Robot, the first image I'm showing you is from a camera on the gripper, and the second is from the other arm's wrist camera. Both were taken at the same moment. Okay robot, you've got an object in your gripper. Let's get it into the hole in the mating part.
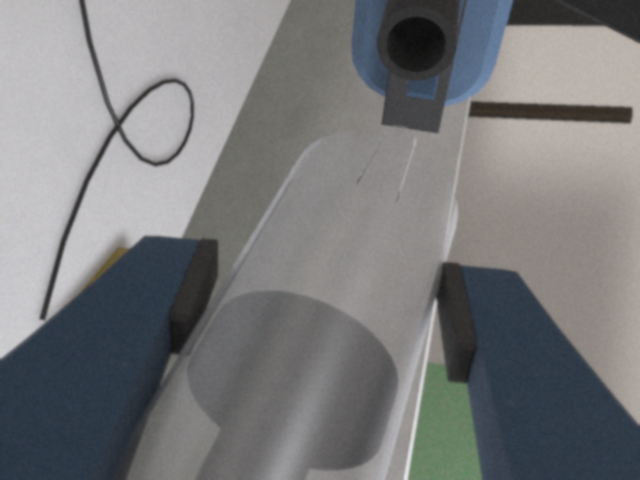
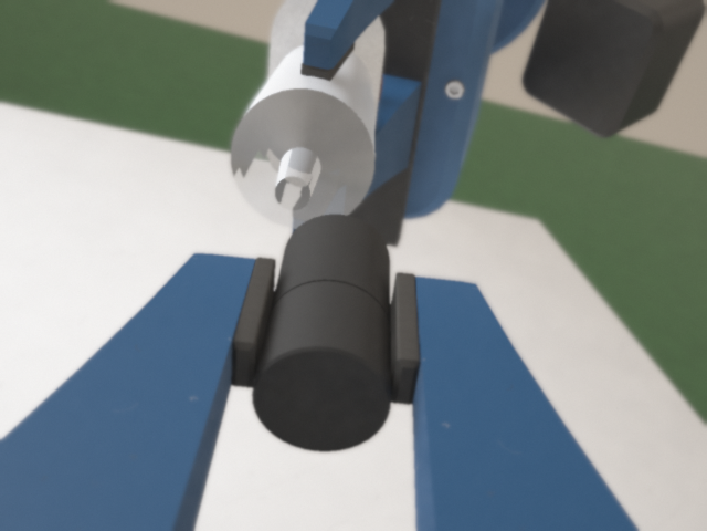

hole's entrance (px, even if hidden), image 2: (336, 261)
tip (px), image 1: (399, 139)
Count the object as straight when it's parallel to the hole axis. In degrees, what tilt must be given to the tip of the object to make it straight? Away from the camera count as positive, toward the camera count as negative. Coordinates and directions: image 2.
+8°
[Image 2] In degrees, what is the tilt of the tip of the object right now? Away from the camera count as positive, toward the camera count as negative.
-8°
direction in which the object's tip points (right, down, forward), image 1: [0.32, -0.64, 0.70]
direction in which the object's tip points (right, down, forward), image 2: [-0.02, 0.40, -0.92]
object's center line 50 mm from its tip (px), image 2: (317, 112)
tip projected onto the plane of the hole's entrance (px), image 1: (409, 84)
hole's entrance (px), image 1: (416, 45)
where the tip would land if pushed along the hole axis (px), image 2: (277, 255)
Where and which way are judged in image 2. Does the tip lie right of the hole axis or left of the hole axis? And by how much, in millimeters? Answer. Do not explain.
left, 6.8 mm
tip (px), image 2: (292, 193)
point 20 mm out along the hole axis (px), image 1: (403, 114)
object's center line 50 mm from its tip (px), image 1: (273, 429)
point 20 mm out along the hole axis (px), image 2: (344, 186)
